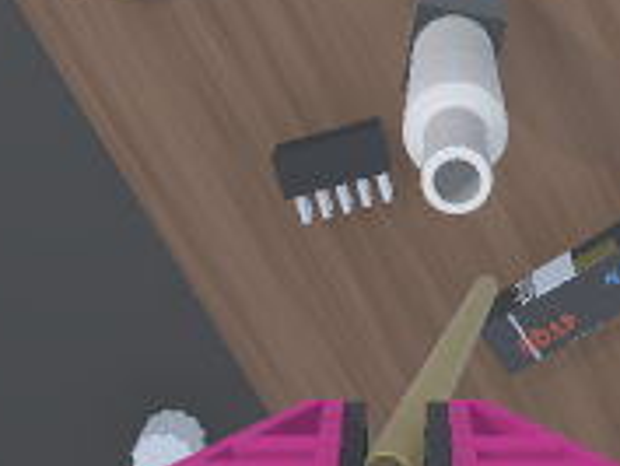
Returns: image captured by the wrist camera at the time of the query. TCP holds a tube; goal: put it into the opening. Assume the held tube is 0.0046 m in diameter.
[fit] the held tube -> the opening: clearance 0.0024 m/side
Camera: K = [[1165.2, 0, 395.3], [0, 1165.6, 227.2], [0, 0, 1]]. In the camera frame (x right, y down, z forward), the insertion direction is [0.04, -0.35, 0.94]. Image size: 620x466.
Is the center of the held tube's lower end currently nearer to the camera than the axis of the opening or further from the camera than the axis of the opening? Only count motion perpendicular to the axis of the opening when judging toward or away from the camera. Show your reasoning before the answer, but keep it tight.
Tip at (486, 287), opening at (456, 181)
Gap along the axis ≈ 10.0 mm
Pushed straight in, it lands at (484, 267)
Its miss has a component of 87.5 px further from the camera
Scale that way ≈ 4.76 px/mm
Offset = 87.5 / 4.76 = 18.4 mm
Answer: Further

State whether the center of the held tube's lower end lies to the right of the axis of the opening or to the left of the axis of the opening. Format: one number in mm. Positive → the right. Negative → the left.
4.5

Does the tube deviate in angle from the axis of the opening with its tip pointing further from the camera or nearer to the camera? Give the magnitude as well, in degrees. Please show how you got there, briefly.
Tip at (486, 287)
50 mm back along its center line: (462, 331)
If it were straight, that would be at (497, 417)
The difference has a component of 80.8 px nearer to the camera
At about 5.94 px/mm, that's 80.8 / 5.94 = 13.6 mm
Its tail end leans asin(13.6 / 50) = 16° that way, so its tip points further from the camera
Answer: Further, 16 degrees
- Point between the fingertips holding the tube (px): (395, 449)
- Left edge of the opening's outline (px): (432, 183)
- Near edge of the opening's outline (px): (455, 158)
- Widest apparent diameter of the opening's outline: 48 px
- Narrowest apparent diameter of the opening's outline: 46 px
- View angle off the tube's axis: 9 degrees
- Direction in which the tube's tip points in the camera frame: [0.15, -0.08, 0.99]
